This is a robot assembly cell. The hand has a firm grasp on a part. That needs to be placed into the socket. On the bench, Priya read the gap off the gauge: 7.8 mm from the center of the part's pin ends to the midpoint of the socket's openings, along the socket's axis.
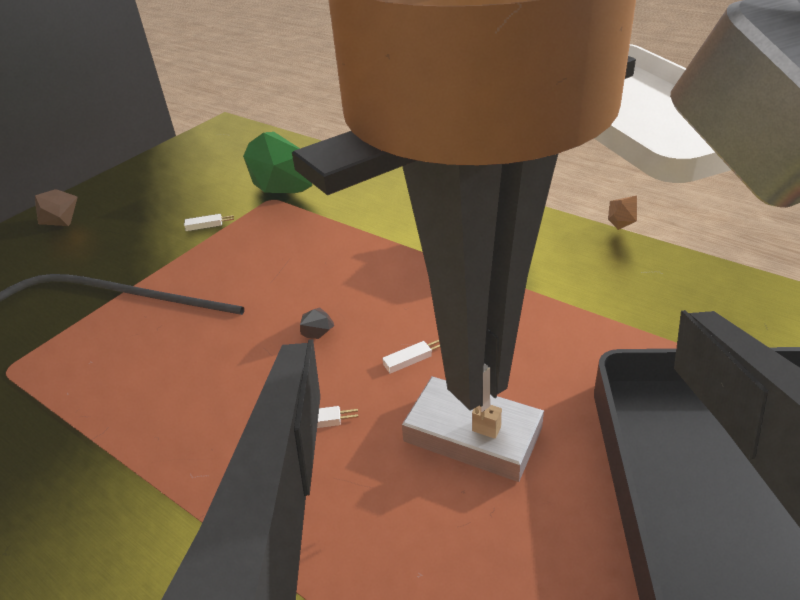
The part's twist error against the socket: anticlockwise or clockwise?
The twist error is clockwise.

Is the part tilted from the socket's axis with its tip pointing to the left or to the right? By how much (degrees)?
1° right

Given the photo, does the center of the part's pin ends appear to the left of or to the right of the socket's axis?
Left

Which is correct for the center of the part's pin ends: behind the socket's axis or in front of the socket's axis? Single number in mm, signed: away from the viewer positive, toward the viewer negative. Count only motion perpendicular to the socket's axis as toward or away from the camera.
-10

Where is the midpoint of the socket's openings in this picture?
(486, 410)

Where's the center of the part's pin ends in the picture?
(479, 415)

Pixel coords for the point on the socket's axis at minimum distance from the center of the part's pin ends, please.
(487, 398)

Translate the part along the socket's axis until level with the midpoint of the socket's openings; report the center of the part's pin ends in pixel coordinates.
(479, 428)

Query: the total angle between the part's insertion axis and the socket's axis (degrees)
7
